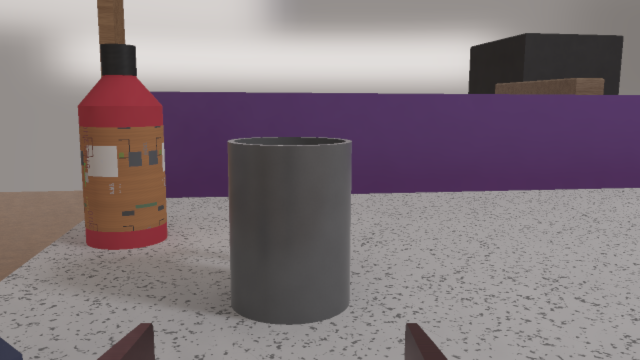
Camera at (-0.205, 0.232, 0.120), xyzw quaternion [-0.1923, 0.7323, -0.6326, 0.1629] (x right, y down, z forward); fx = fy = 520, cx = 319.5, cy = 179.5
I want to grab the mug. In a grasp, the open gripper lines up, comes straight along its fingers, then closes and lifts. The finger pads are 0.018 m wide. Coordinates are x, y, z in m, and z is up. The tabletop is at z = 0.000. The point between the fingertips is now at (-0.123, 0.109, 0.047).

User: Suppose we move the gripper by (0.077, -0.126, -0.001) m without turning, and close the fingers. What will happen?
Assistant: It's held firmly, and lifts cleanly.

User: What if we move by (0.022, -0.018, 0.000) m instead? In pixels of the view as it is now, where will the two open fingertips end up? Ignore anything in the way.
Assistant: (148, 313) and (362, 313)

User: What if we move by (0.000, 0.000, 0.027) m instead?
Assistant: (150, 262) and (407, 263)

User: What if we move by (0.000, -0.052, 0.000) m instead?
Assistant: (257, 294) and (451, 294)

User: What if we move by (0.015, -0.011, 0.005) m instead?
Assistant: (146, 311) and (373, 311)

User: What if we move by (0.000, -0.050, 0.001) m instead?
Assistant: (254, 293) and (449, 293)

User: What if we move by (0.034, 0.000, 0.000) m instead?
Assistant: (81, 325) and (308, 325)

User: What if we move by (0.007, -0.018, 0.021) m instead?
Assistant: (177, 260) and (404, 260)
